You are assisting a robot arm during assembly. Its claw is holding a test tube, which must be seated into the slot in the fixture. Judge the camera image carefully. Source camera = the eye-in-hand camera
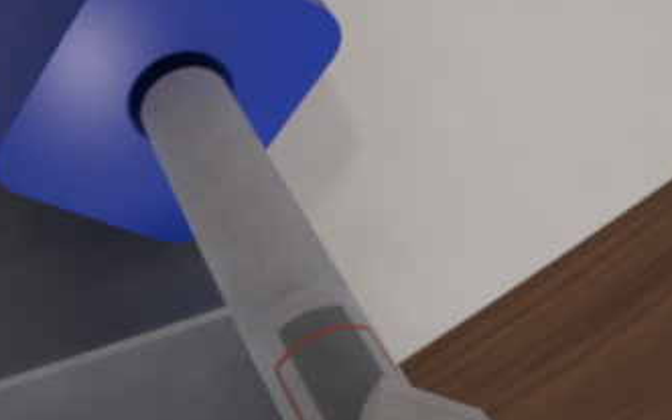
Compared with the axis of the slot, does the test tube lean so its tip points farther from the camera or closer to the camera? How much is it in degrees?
1 degree closer
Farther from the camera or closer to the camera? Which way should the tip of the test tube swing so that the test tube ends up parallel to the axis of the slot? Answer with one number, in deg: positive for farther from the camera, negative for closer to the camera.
1
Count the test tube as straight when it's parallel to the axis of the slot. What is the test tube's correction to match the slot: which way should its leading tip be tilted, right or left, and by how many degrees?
Right, 2 degrees
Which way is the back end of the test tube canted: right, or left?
It's canted right.
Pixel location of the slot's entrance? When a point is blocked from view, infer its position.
(181, 99)
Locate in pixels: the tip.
(184, 103)
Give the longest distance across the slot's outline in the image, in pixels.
103
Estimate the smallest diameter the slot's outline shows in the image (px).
83
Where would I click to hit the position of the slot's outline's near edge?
(164, 59)
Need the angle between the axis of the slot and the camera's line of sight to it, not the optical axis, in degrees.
36
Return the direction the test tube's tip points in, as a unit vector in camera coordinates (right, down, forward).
[-0.43, -0.59, 0.68]
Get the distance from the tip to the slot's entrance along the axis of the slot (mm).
1.9
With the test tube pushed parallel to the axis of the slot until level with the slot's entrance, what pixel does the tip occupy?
(181, 98)
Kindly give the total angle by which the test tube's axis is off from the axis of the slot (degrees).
2
